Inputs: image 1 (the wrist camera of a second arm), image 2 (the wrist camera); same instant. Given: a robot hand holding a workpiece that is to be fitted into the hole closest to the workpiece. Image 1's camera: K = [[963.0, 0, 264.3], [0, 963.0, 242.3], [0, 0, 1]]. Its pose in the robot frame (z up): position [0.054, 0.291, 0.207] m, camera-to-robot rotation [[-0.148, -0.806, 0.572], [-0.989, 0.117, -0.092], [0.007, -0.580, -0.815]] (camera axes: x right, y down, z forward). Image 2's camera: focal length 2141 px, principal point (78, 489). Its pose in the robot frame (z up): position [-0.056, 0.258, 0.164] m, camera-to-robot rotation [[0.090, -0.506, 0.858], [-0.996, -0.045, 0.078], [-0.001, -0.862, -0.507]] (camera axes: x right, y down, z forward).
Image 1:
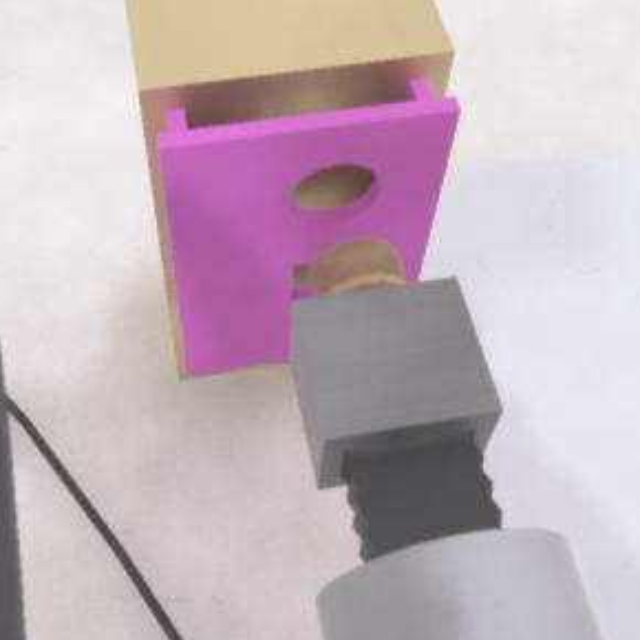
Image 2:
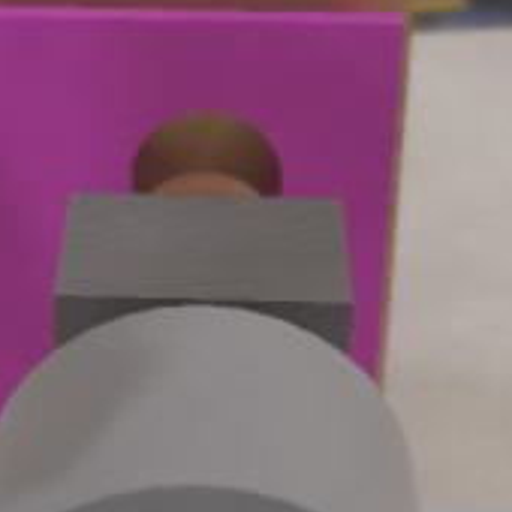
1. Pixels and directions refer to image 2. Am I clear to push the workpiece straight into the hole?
Yes. It's lined up and straight, so guide it straight in.

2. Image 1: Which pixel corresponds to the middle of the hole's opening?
(334, 195)

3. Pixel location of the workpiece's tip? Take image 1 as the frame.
(353, 263)

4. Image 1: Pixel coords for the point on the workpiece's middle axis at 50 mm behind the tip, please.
(440, 571)

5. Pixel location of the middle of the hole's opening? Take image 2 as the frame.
(205, 184)

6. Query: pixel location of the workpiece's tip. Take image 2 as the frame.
(204, 239)

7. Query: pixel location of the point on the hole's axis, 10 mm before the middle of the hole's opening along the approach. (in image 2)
(204, 222)

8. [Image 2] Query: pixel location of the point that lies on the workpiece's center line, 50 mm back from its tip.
(197, 497)

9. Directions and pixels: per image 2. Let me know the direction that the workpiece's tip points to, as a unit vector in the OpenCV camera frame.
[0.06, -0.51, 0.86]

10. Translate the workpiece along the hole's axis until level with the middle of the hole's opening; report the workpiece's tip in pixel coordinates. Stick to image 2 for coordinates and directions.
(205, 184)

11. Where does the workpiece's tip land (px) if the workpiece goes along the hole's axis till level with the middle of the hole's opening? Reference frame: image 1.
(334, 195)
